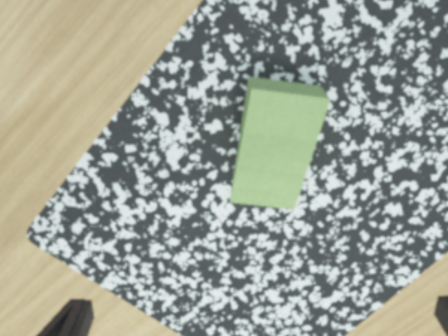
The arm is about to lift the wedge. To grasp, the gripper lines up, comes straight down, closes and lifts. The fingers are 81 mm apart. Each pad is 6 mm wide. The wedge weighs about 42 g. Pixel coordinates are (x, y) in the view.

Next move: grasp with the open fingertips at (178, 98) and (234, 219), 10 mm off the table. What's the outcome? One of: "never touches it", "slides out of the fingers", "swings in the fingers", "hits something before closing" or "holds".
never touches it
